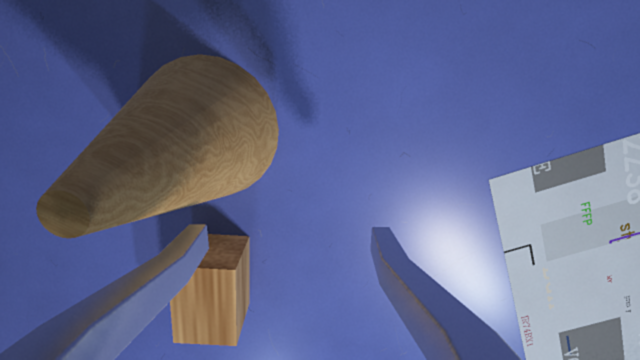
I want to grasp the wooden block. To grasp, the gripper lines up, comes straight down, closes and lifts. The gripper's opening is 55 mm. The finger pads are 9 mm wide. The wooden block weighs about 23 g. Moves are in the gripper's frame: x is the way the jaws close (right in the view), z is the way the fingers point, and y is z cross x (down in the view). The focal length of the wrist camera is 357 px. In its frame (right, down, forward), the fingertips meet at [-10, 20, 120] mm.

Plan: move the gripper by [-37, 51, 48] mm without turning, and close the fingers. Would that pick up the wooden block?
Yes

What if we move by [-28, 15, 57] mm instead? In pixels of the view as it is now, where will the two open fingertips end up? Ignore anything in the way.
[188, 210] and [298, 211]

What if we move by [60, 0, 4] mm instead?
[382, 234] and [541, 236]

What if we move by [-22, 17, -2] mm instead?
[146, 283] and [305, 285]
